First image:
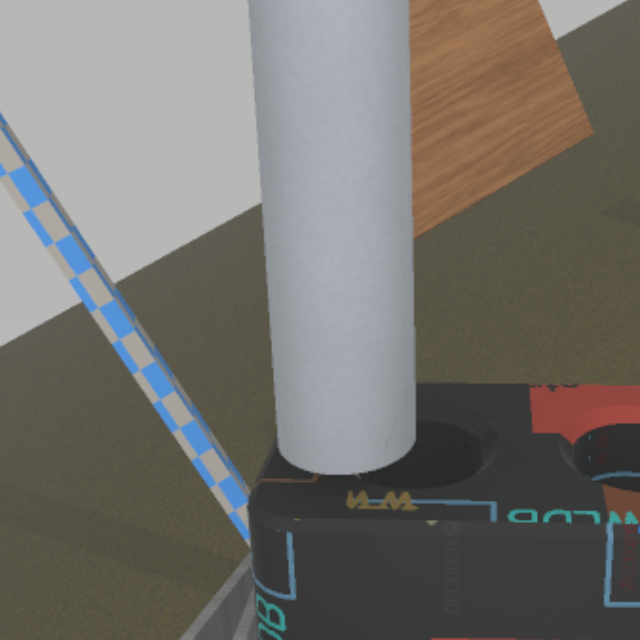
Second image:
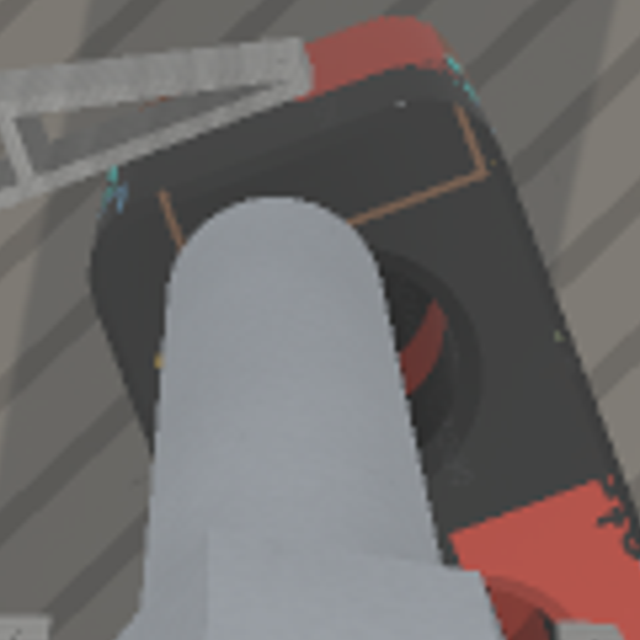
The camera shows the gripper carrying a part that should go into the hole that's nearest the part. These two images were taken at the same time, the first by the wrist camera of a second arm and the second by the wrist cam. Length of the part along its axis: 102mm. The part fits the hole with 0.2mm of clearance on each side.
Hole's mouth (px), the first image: (417, 442)
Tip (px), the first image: (347, 436)
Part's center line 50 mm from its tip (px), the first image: (330, 25)
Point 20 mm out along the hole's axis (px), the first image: (415, 297)
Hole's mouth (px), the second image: (352, 375)
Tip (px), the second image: (275, 304)
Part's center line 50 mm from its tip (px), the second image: (290, 551)
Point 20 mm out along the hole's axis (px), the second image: (365, 464)
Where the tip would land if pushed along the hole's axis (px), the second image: (274, 293)
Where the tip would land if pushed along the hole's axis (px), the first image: (348, 455)
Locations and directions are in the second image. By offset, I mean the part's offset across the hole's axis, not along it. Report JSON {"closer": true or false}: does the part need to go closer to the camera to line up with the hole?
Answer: {"closer": false}
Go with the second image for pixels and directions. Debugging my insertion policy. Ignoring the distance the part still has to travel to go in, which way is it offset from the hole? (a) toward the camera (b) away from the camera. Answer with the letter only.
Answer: a
